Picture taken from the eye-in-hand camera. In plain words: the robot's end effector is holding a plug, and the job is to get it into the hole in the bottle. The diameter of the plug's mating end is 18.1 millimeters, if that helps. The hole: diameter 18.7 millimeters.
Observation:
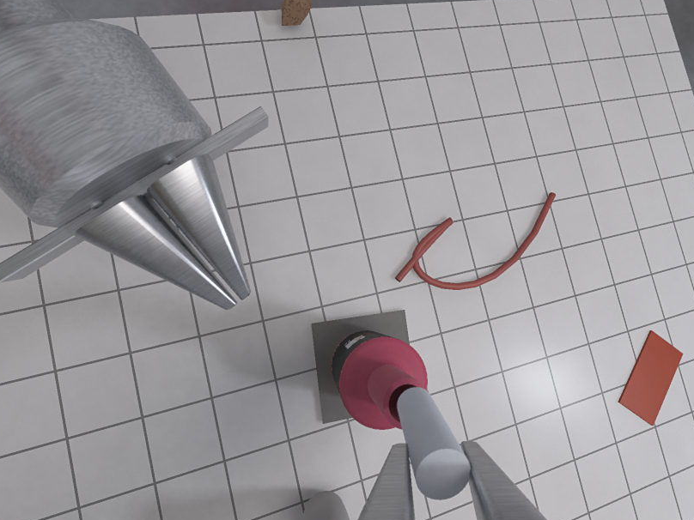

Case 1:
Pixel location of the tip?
(414, 404)
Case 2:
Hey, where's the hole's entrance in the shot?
(407, 403)
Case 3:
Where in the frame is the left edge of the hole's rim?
(388, 404)
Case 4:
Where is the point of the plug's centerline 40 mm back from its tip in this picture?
(439, 465)
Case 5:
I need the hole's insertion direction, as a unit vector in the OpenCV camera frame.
[-0.21, 0.12, 0.97]
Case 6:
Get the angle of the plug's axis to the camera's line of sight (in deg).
32°
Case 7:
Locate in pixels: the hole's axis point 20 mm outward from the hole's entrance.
(419, 415)
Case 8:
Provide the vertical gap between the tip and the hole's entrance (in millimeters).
13 mm
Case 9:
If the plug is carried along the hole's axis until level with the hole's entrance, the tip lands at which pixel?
(407, 397)
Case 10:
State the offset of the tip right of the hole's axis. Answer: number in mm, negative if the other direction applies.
0
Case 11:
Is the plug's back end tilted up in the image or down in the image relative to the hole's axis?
down
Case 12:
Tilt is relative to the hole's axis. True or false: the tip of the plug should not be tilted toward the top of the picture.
True
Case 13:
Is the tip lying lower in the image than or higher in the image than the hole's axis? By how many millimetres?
higher, 3 mm
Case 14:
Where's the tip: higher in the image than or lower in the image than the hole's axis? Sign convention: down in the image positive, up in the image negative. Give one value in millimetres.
-3
